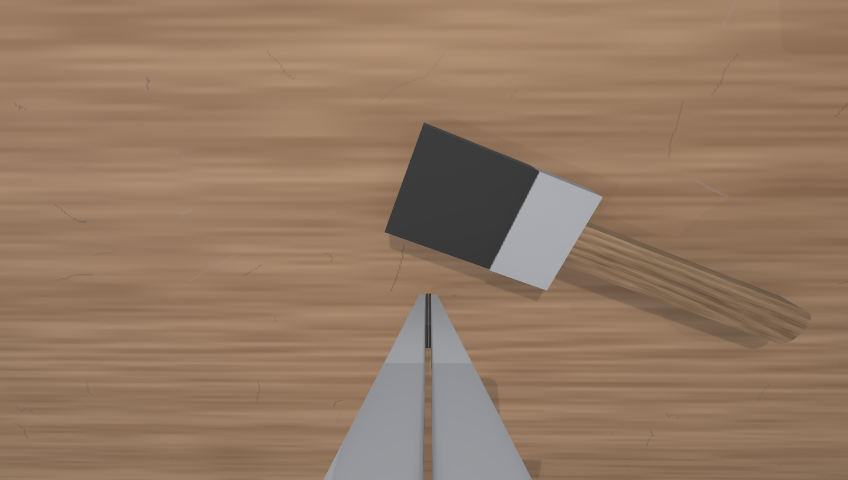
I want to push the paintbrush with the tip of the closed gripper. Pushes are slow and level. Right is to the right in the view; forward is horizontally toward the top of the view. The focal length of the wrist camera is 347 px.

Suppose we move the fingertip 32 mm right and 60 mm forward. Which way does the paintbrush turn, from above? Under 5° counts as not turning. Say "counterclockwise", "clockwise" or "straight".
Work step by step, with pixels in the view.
The push goes from (428, 304) to (512, 171).
In the view, it goes mostly up.
The center of mass is at (574, 242).
The push's line passes left of the center of mass.
Pushing up, left of the center of mass, turns it clockwise.
Answer: clockwise
